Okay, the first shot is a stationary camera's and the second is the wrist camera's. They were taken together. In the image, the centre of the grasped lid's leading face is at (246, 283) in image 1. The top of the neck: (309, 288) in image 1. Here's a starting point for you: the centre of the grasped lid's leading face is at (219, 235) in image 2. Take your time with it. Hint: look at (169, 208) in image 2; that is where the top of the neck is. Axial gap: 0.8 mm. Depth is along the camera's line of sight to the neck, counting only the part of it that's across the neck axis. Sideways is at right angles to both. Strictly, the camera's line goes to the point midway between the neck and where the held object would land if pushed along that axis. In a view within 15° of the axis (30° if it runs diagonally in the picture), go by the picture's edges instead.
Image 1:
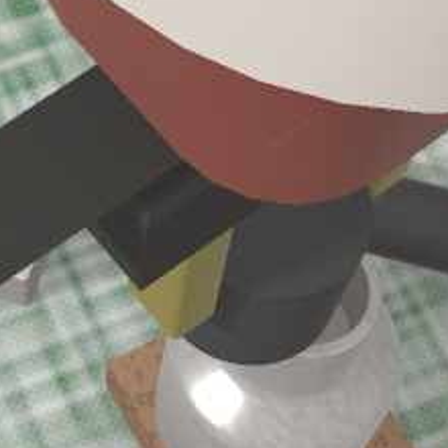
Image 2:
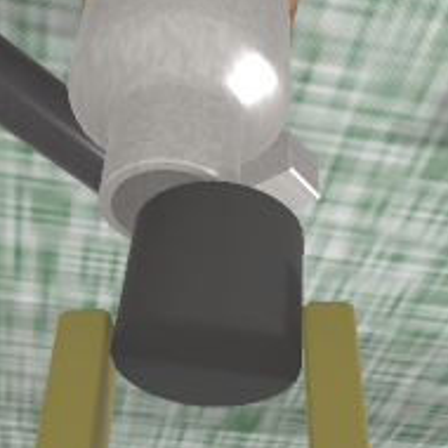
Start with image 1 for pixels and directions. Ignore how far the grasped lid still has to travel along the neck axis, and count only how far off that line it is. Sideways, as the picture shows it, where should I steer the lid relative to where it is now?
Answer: Further right

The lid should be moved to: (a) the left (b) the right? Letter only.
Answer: b

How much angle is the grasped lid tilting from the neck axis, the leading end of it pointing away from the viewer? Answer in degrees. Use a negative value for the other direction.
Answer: -2

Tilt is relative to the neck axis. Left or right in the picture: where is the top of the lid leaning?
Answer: Right
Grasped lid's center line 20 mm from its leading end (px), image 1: (269, 221)
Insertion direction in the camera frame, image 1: [-0.02, 0.35, 0.94]
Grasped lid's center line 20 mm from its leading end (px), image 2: (208, 339)
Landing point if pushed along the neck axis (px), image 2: (219, 232)
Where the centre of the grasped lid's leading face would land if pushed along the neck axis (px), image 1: (245, 285)
